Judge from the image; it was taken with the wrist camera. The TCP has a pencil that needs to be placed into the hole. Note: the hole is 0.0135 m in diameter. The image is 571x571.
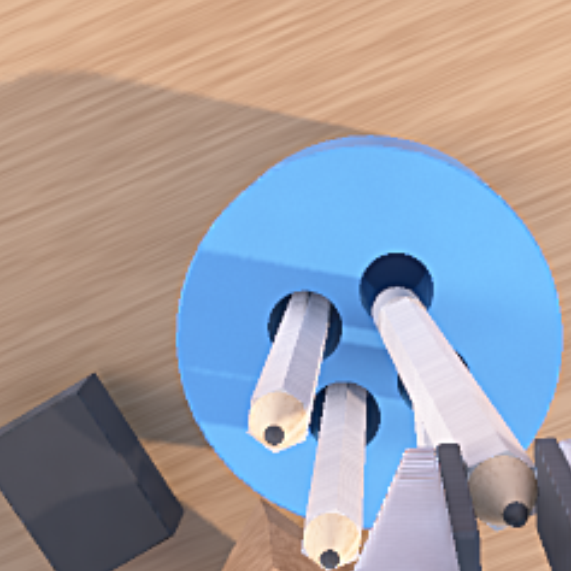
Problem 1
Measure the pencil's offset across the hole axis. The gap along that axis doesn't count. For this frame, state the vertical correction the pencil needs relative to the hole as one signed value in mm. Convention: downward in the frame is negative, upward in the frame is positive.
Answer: +3.5 mm

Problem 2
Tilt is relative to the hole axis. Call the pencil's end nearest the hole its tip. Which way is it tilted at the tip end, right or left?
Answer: left

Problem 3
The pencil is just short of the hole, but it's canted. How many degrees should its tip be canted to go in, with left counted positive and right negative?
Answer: -5°

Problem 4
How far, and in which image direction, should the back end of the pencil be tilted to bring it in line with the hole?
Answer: 5° to the left
